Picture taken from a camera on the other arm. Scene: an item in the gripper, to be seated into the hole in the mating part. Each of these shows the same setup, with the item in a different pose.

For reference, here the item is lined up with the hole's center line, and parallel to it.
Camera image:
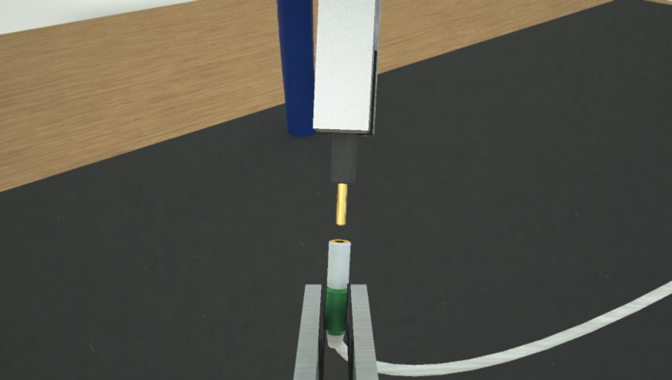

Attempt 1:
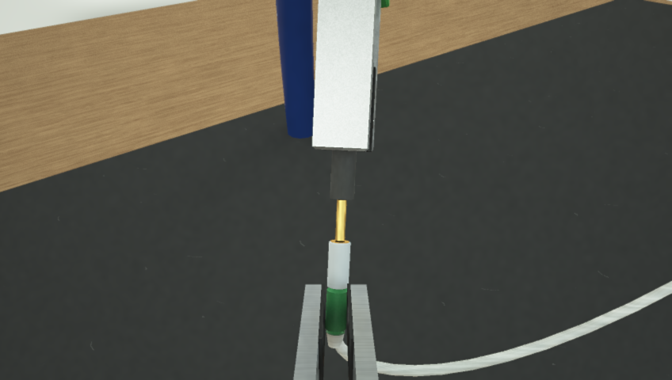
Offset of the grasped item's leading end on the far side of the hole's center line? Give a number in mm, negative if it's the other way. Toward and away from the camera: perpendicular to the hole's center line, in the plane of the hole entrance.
0.0

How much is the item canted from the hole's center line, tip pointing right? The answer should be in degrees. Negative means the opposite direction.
0

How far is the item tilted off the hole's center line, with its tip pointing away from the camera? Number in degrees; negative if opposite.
0

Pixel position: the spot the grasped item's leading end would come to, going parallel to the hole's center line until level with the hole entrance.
[339, 241]

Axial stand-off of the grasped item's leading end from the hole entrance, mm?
0.2 mm

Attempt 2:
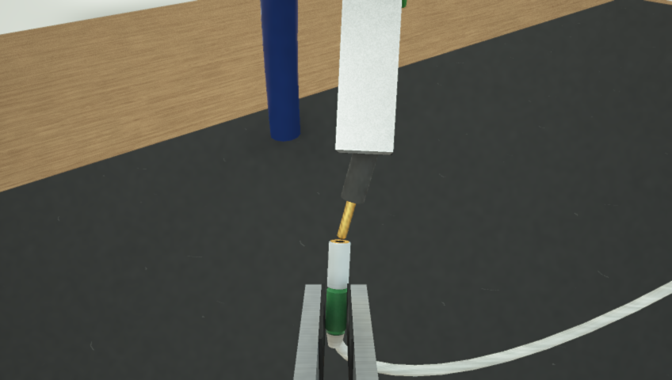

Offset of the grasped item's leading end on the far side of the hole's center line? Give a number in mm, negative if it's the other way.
4.0

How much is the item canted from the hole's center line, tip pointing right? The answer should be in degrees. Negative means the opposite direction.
-12

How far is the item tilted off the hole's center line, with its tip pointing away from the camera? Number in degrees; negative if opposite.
12

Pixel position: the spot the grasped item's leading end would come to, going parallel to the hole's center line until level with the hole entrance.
[341, 239]

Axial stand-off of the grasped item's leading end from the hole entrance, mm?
0.9 mm

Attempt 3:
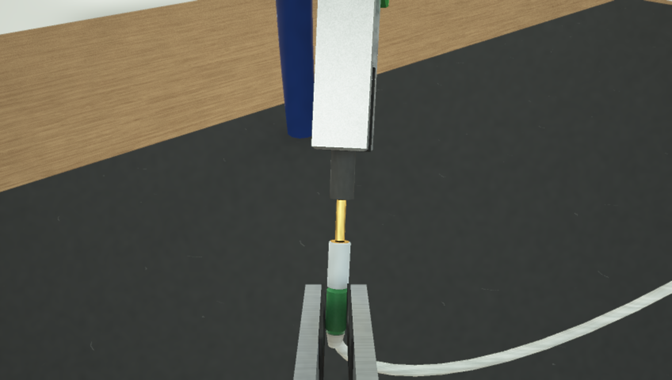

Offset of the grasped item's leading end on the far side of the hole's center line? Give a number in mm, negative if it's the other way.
0.0

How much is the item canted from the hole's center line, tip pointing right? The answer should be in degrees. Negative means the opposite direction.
0

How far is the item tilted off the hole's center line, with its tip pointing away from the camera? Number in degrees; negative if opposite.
0

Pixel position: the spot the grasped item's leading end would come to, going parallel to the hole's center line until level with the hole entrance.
[339, 241]

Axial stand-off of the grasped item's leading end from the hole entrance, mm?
0.2 mm

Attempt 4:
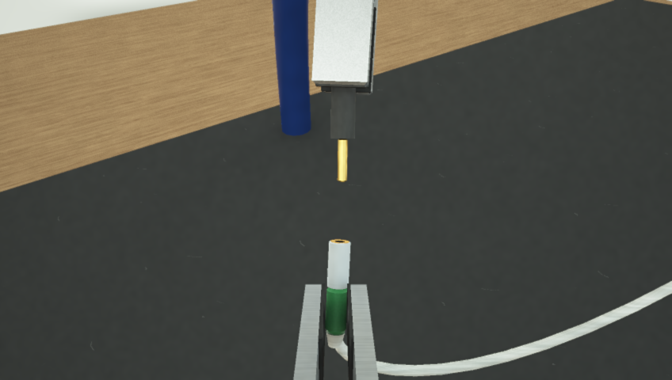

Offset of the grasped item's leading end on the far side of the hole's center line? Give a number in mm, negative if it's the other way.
2.9

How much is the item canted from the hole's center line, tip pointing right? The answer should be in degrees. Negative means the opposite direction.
2

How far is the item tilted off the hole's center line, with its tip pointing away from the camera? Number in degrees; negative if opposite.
2

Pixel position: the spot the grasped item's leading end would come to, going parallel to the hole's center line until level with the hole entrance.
[339, 240]

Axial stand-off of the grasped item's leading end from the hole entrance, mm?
24.9 mm

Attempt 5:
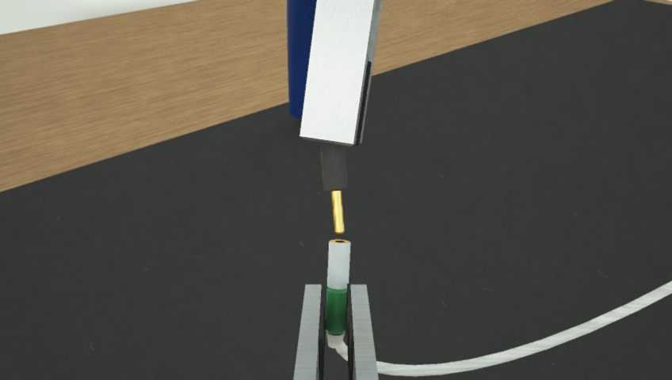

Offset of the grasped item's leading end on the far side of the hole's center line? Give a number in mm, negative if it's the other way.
-1.8

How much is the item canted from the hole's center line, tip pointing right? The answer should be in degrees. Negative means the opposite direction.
8

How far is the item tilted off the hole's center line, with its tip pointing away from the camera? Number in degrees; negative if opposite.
-6

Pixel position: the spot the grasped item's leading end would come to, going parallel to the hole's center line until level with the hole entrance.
[339, 242]

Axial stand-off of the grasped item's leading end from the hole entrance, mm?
4.0 mm

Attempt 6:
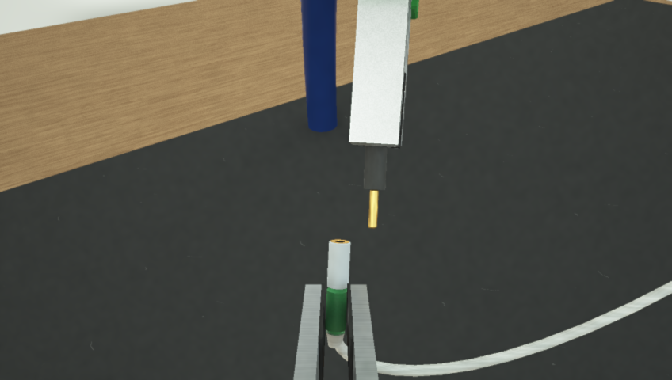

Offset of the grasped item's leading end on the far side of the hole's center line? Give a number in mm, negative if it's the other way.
20.6

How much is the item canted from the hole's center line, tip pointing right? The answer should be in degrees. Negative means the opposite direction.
0

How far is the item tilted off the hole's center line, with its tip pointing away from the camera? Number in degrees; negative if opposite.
-3

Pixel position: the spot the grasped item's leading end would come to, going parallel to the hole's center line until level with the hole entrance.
[372, 234]

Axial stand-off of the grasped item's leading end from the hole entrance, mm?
3.0 mm

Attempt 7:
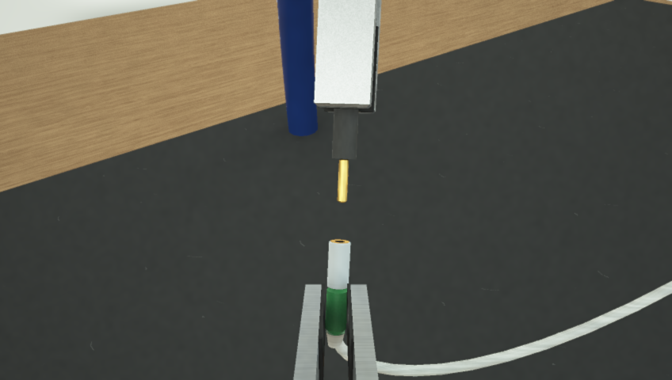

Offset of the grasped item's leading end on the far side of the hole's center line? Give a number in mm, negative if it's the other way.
0.0

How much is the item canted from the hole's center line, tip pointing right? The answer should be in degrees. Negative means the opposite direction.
0

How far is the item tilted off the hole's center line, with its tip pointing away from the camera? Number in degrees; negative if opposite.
0

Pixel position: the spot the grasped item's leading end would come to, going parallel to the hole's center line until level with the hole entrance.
[340, 241]

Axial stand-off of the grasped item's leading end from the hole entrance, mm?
16.6 mm
